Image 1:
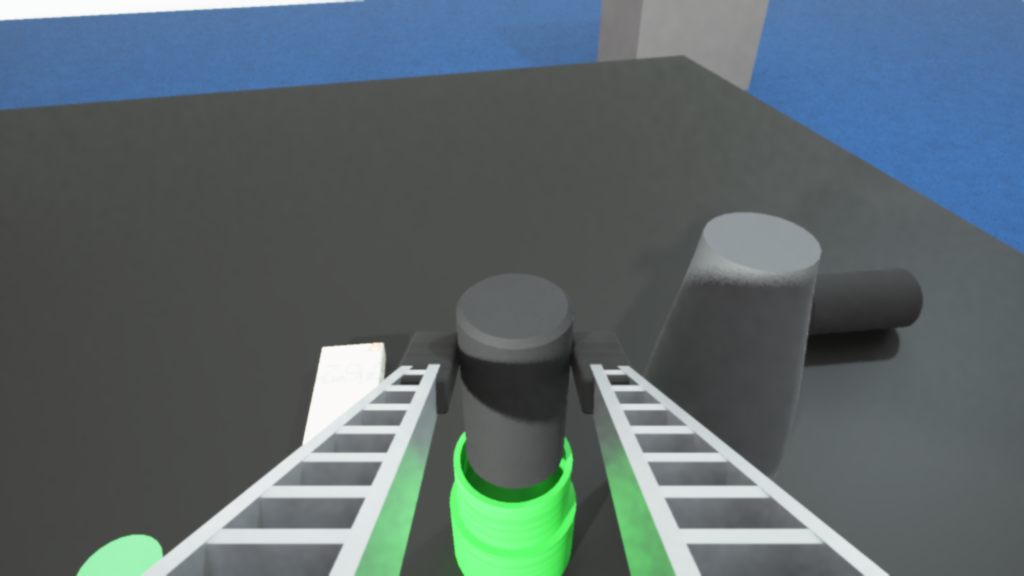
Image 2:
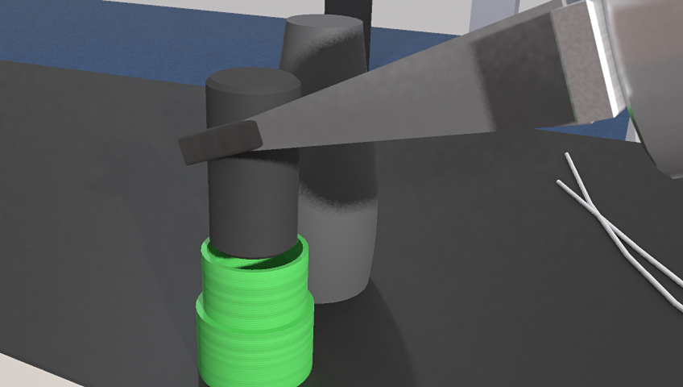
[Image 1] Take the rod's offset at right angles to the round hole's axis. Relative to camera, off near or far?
Far

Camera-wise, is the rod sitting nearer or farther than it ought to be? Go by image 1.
farther
